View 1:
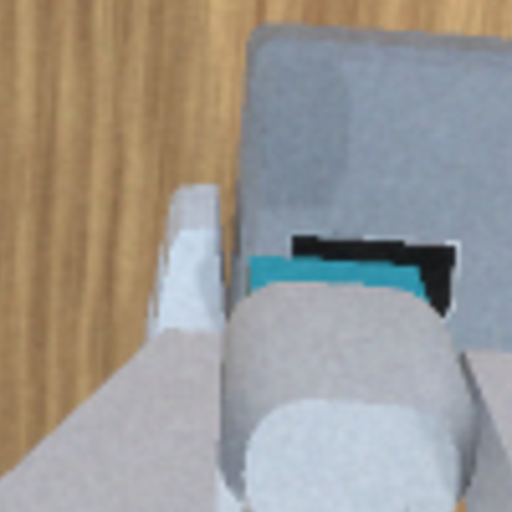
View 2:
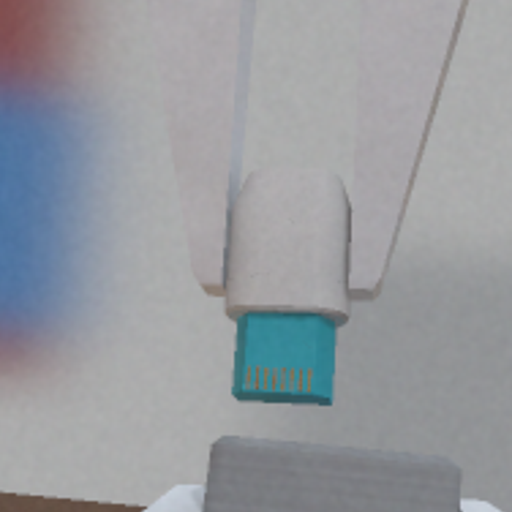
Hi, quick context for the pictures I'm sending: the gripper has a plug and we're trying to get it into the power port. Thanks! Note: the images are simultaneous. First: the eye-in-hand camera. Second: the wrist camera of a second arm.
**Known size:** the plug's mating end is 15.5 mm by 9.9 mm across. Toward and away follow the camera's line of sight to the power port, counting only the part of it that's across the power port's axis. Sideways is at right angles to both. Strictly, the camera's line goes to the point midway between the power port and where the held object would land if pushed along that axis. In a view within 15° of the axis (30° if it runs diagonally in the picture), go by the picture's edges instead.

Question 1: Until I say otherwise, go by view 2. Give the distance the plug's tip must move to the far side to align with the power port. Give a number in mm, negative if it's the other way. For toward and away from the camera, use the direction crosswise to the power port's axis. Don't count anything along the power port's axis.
-1
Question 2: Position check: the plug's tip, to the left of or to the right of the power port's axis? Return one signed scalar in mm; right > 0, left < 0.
-5
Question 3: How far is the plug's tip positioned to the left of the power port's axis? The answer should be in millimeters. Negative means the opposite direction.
5
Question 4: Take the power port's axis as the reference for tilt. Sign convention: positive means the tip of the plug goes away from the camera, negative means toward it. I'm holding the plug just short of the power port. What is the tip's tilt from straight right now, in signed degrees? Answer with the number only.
3.0
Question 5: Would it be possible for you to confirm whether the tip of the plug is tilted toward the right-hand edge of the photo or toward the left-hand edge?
It is tilted toward the right-hand edge.
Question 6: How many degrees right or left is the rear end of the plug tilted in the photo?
2.8° left.
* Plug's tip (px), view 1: (328, 311)
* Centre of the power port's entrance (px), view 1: (370, 292)
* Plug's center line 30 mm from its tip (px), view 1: (346, 439)
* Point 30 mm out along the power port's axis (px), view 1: (413, 389)
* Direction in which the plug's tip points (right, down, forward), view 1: [0.01, -0.13, 0.99]
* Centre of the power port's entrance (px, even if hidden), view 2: (307, 454)
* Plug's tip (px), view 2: (281, 398)
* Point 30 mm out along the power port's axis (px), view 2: (326, 270)
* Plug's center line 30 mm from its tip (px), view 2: (292, 217)
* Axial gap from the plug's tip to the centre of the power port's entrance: 8 mm
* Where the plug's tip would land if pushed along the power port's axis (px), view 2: (275, 451)
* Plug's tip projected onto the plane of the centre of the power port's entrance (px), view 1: (320, 288)
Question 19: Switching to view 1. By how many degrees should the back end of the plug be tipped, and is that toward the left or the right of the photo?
3.6°, toward the right.
